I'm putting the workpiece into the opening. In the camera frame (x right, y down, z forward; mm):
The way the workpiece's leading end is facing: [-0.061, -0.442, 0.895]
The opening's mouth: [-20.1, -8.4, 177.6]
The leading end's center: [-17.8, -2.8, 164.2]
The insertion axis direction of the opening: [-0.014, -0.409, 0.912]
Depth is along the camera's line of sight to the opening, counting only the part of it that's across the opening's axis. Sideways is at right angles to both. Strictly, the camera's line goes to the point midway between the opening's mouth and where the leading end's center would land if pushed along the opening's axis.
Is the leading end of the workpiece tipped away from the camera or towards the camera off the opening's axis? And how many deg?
1° towards

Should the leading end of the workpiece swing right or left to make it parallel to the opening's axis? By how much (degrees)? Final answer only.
3° right

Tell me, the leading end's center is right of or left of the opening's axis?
Right

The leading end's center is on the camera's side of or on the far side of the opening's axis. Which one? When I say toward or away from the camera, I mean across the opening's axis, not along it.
Camera's side
